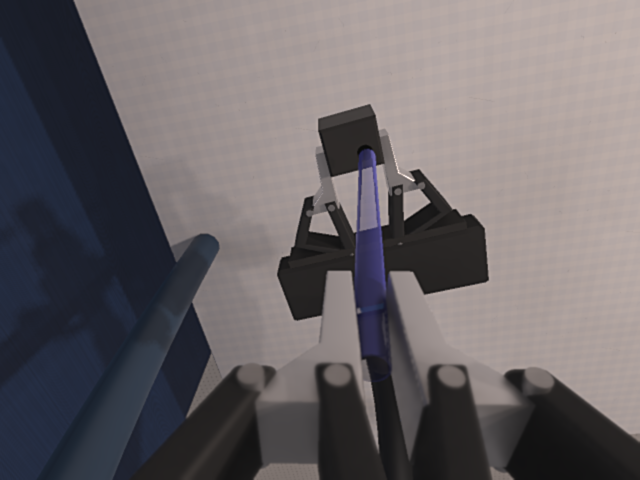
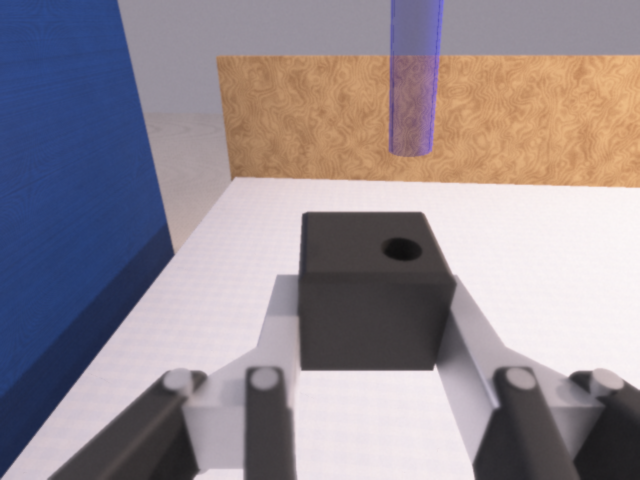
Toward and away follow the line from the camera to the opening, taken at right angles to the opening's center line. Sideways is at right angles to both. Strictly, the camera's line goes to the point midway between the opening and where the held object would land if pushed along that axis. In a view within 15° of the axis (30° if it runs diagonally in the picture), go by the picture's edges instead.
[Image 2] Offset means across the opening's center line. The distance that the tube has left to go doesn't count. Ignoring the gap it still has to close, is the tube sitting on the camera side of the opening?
No
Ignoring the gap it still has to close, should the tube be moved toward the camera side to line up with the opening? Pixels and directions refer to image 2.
Yes
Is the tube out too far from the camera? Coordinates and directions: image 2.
Yes
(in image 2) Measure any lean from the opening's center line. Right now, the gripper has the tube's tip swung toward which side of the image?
Right
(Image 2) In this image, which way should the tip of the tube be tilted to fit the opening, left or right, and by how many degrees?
Left, 5.4 degrees
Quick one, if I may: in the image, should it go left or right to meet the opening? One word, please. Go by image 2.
right
